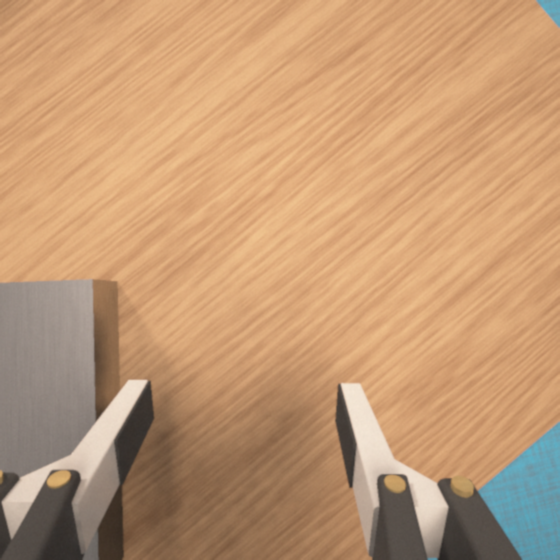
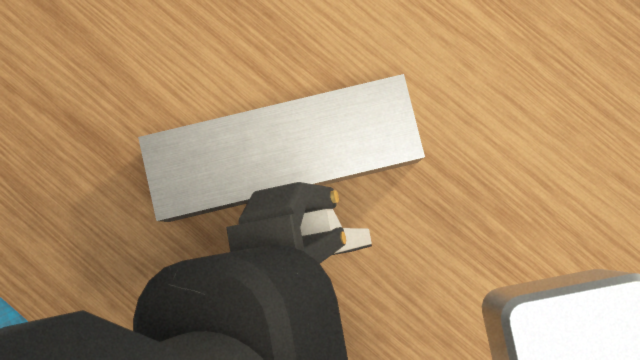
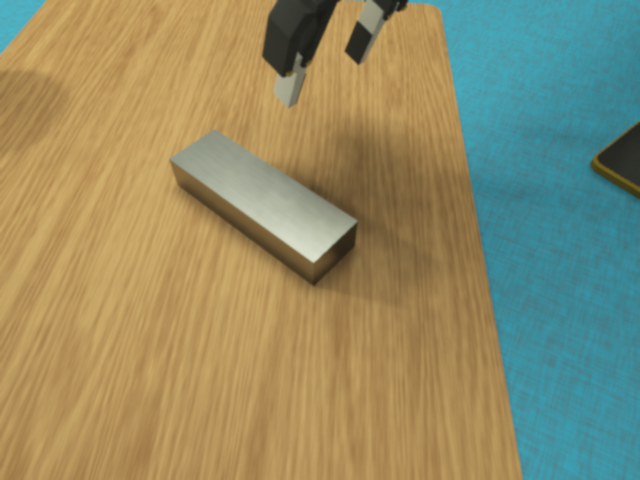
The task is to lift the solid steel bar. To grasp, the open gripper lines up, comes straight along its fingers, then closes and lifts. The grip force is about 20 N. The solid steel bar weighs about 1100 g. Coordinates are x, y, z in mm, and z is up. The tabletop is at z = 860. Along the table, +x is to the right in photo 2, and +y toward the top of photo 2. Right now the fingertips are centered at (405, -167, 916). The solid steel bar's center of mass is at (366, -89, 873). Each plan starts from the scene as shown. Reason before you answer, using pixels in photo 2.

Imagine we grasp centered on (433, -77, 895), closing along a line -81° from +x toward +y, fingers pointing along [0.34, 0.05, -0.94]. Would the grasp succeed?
Open fingertips: (414, 54) and (436, 185)
Their height above the table: 35 mm
Way in: clear.
Between the pads: nothing. They close 7 mm short of it.
Answer: No

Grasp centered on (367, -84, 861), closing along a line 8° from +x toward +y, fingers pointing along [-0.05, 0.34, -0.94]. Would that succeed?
Open fingertips: (227, 152) and (347, 135)
Their height above the table: 1 mm
Way in: a finger hits the solid steel bar at (357, 161).
Answer: No
